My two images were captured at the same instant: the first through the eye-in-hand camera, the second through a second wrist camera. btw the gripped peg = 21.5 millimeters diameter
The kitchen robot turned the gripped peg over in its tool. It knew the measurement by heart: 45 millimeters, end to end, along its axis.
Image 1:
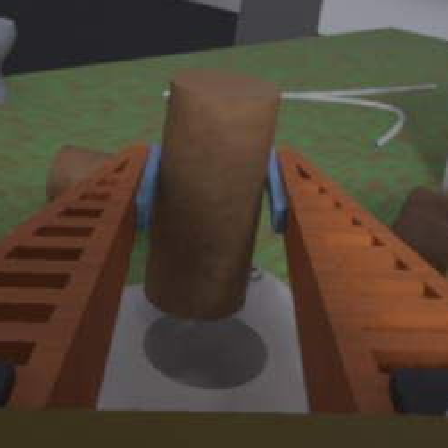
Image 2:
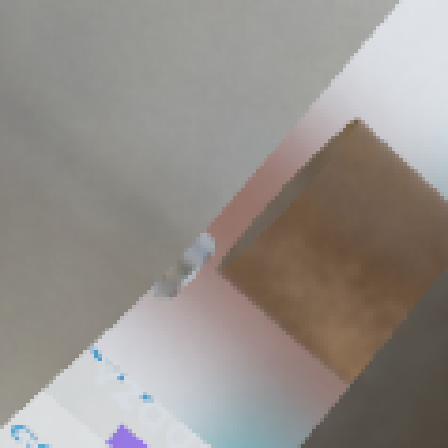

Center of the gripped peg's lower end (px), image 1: (194, 290)
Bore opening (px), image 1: (206, 346)
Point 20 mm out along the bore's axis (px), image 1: (220, 255)
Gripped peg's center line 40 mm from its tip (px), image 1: (222, 108)
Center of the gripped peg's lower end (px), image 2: (287, 194)
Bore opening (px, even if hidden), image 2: (200, 201)
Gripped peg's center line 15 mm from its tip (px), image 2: (393, 289)
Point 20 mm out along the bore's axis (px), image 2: (352, 336)
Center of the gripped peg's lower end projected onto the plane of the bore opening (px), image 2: (242, 152)
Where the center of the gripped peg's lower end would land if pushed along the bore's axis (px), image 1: (190, 317)
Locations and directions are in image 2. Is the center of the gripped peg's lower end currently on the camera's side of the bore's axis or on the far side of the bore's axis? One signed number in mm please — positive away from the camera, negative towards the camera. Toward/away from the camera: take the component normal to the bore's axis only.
7.5
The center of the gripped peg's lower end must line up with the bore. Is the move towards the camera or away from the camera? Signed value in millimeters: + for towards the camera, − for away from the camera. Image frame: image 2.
7.5
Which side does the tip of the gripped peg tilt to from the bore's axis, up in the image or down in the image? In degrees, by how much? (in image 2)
0°
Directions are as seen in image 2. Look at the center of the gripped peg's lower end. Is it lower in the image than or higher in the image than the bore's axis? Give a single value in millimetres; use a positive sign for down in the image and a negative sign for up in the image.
-6.3
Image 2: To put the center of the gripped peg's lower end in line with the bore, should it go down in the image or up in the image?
Down
